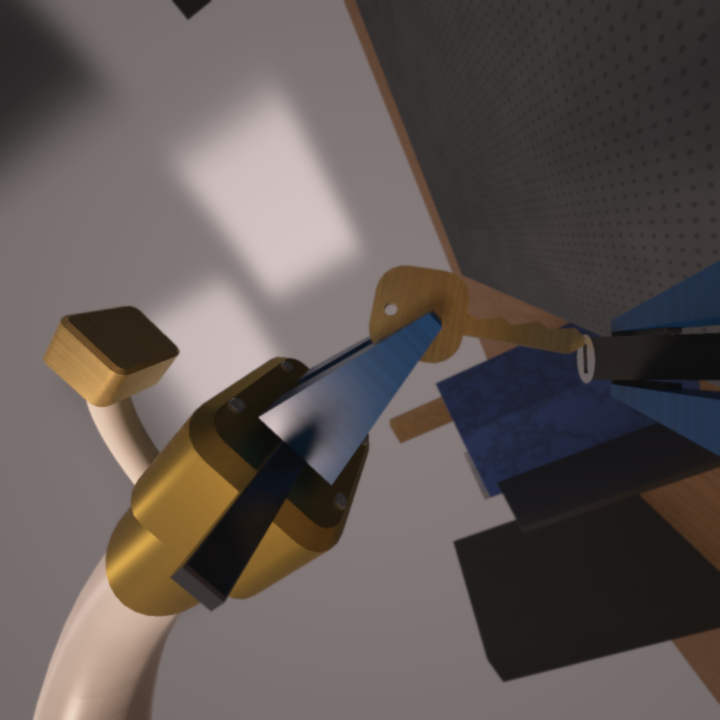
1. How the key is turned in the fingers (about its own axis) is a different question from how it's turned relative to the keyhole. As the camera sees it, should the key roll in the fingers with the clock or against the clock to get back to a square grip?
with the clock
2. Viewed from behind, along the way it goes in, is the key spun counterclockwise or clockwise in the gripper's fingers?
counterclockwise
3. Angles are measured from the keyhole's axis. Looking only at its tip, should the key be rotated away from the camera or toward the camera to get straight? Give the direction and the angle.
Toward the camera, 11°
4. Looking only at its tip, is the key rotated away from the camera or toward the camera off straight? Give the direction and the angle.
Away from the camera, 11°
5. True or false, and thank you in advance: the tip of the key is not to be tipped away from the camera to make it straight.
True
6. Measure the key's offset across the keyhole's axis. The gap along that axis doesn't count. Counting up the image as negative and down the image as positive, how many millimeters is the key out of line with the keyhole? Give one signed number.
-5 mm
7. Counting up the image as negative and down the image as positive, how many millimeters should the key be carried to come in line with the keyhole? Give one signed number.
+5 mm
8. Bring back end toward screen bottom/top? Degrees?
Toward screen bottom, 12°
